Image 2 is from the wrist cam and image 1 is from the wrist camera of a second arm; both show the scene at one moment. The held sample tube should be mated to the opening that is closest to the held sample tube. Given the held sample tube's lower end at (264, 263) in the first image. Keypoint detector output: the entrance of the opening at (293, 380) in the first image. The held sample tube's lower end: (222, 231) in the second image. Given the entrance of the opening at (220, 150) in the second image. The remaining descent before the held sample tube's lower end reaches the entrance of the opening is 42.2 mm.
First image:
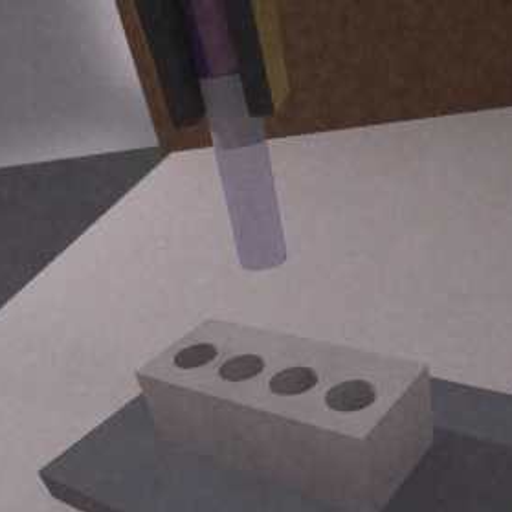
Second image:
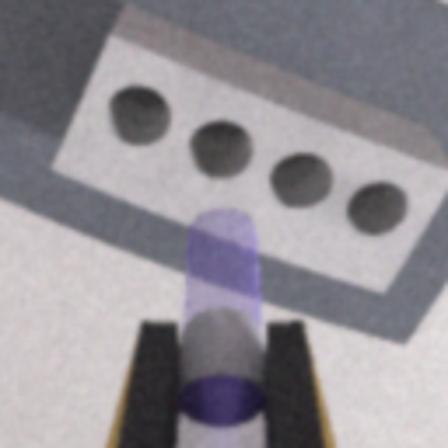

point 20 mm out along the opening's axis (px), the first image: (281, 328)
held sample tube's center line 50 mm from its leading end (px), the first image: (225, 68)
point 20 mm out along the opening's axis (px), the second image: (220, 184)
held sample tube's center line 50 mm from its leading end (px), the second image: (221, 407)
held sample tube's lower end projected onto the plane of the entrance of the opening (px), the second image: (222, 150)
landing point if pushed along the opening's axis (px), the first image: (292, 380)
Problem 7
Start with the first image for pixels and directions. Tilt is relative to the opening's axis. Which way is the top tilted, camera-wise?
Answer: Away from the camera.
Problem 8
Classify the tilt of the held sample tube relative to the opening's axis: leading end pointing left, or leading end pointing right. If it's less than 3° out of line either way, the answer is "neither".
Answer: neither
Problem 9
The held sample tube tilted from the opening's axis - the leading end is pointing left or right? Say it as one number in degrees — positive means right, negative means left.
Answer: -1.9
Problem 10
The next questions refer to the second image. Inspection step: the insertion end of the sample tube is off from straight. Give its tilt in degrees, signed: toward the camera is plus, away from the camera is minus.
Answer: 6.0°
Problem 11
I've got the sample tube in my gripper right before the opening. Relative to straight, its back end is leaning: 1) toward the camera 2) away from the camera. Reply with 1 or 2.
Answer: 2
